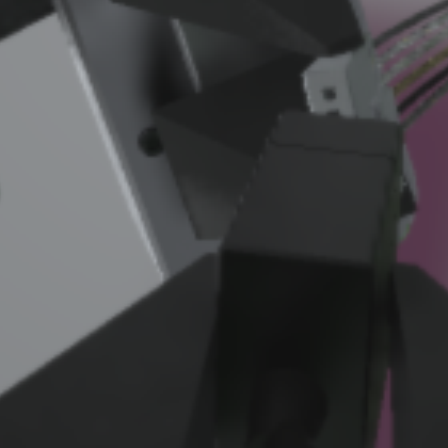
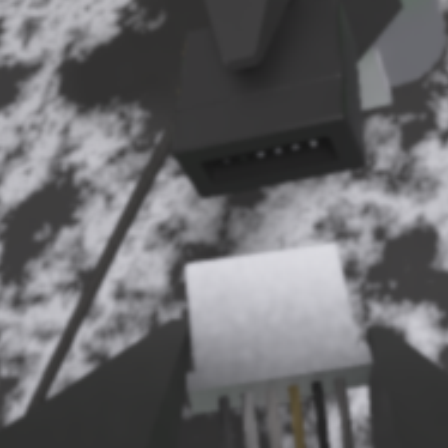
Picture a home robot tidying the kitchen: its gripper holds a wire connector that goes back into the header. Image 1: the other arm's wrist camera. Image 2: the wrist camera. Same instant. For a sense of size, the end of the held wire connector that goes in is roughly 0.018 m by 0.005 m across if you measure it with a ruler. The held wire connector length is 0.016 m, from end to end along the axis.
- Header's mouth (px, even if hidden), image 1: (336, 234)
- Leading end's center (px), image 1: (341, 150)
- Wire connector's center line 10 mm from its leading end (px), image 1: (357, 124)
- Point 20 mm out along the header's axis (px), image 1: (363, 140)
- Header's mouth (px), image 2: (269, 161)
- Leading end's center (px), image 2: (261, 263)
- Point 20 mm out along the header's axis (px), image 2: (266, 293)
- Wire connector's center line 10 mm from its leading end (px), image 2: (273, 340)
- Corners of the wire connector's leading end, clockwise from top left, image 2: (184, 262), (336, 240), (335, 263), (188, 285)
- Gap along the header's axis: 17.1 mm
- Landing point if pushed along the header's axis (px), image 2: (264, 152)
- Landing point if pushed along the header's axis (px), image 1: (316, 231)
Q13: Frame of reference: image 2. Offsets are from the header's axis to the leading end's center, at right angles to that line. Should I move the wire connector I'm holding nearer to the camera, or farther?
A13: I should move it farther.
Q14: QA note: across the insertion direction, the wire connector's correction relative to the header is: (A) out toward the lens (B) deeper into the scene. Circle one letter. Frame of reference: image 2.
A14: B
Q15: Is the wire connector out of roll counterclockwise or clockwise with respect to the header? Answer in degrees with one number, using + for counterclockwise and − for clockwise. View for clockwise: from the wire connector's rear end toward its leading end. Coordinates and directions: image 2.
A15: -17
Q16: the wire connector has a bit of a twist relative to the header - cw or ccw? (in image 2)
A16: cw
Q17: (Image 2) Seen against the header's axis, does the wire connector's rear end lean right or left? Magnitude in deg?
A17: 9° right
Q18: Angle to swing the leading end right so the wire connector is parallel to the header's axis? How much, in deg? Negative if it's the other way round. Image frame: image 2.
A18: 9
